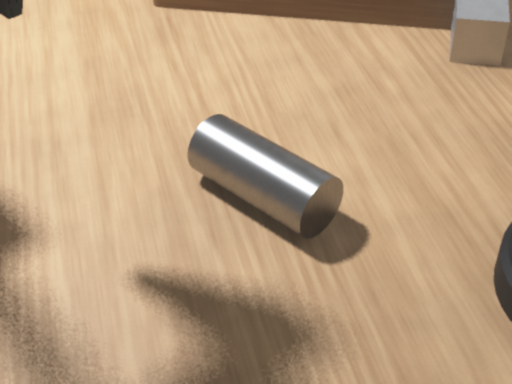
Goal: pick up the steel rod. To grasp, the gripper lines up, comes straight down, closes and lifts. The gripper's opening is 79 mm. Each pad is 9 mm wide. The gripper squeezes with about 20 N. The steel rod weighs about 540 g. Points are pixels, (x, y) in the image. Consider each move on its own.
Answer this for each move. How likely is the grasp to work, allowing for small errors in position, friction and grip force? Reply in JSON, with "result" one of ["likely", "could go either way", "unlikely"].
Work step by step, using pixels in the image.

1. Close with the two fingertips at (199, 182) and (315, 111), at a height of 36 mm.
Way in: clear.
Between the pads: nothing. They close 2 mm short of it.
Answer: {"result": "unlikely"}

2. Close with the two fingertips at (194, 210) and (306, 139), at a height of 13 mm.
Way in: clear.
The fingers overlap it by 21 mm from their tips.
Width at the pads: 34 mm
Once gripped, the pads press on it about 5° from head-on.
Weight: about 540 g
Center of mass: (263, 173), 7 mm horizontally from the middle of where it's gripped
The pads can hold that.
Answer: {"result": "likely"}

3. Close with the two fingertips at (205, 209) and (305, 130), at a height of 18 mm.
Way in: clear.
The fingers overlap it by 15 mm from their tips.
Width at the pads: 33 mm
Once gripped, the pads press on it about 5° from head-on.
Weight: about 540 g
Center of mass: (263, 173), 4 mm horizontally from the middle of where it's gripped
The pads can hold that.
Answer: {"result": "likely"}

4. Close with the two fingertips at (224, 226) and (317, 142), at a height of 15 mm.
Way in: clear.
The fingers overlap it by 19 mm from their tips.
Width at the pads: 33 mm
Once gripped, the pads press on it about 5° from head-on.
Weight: about 540 g
Center of mass: (263, 173), 7 mm horizontally from the middle of where it's gripped
The pads can hold that.
Answer: {"result": "likely"}

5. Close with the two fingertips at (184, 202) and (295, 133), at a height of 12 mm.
Way in: clear.
The fingers overlap it by 21 mm from their tips.
Width at the pads: 33 mm
Once gripped, the pads press on it head-on.
Weight: about 540 g
Center of mass: (263, 173), 16 mm horizontally from the middle of where it's gripped
The pads can hold that.
Answer: {"result": "likely"}
